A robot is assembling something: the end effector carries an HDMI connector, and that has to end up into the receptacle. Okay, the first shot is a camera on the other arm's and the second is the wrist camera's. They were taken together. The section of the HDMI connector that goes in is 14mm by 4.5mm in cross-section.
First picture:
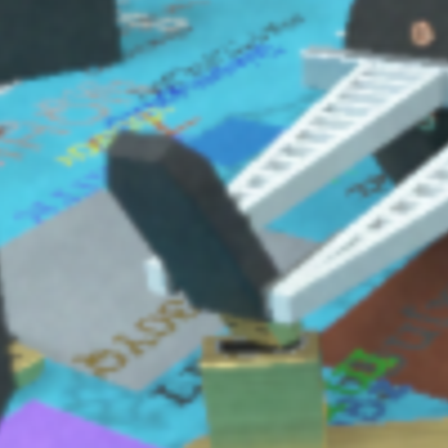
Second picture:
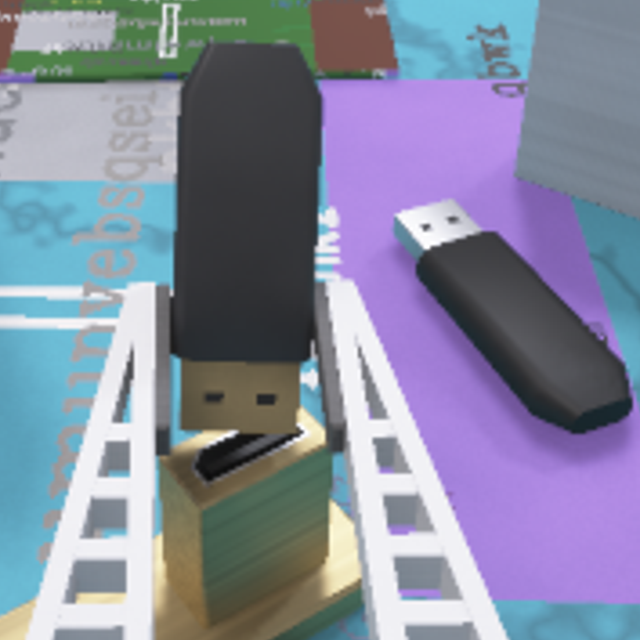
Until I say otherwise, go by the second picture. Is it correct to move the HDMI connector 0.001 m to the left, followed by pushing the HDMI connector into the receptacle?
No. That move goes the wrong way. Tilt the HDMI connector's rear end 2.4 degrees to the left and 28.0 degrees nearer to the camera, pivoting on its tip. Roll it 31.6 degrees anticlockwise, as seen from its rear end. Shift the HDMI connector 0.001 m to the right. Then push it straight in.
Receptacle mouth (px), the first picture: [260, 346]
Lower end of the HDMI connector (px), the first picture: [263, 330]
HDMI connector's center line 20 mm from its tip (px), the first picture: [212, 256]
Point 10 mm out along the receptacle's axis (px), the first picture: [254, 292]
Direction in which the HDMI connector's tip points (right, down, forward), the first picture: [0.28, 0.64, 0.71]
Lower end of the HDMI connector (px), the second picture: [237, 427]
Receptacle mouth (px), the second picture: [246, 445]
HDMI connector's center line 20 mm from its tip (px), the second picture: [243, 262]
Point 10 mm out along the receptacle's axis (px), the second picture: [246, 386]
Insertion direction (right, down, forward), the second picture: [0.04, 0.82, 0.57]
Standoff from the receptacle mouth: 0.003 m
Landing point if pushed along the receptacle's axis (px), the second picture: [237, 445]
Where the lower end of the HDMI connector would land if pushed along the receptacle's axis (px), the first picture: [265, 347]
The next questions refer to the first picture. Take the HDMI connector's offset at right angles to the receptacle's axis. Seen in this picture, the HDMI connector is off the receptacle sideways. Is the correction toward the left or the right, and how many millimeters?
Toward the left, 1 mm
